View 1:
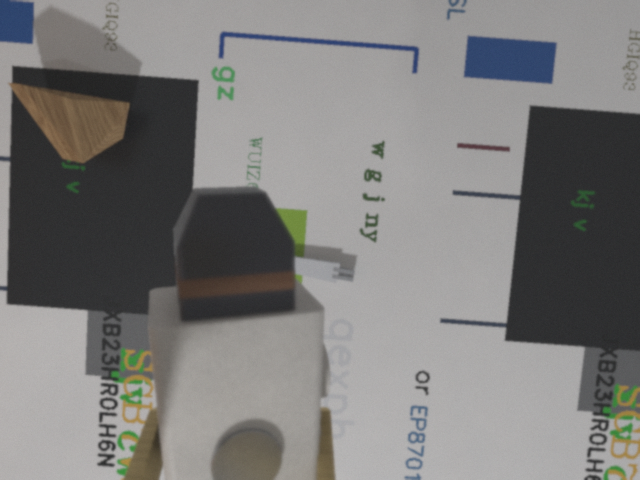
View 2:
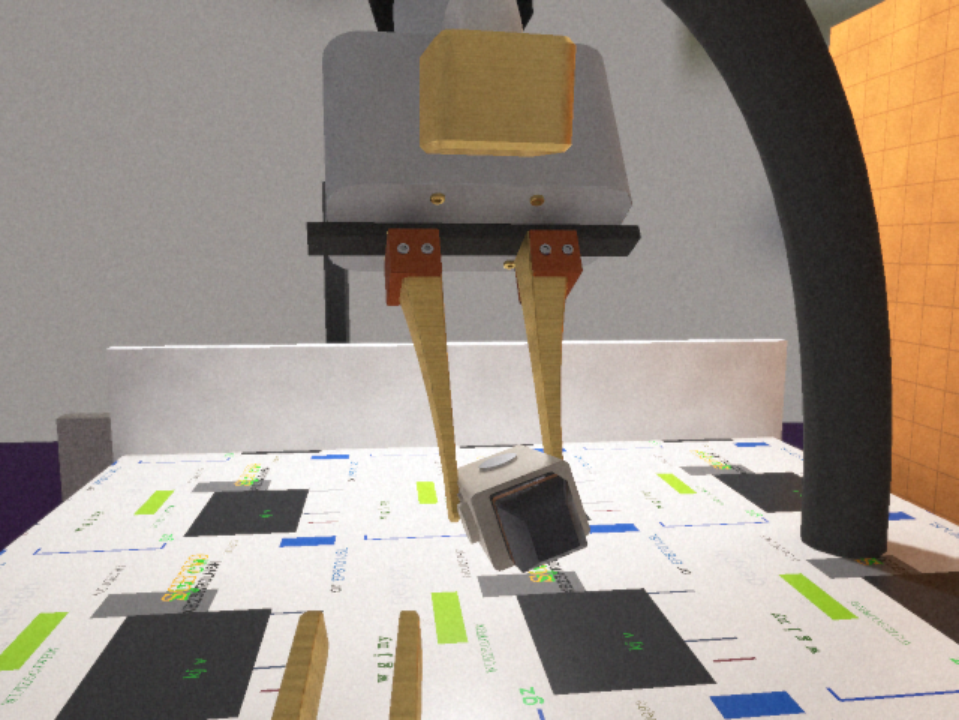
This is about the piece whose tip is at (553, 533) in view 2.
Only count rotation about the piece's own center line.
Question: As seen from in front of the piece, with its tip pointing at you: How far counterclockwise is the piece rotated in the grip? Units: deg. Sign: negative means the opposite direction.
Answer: 17

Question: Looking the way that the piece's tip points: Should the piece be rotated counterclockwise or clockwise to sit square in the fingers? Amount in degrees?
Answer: Counterclockwise, 17 degrees
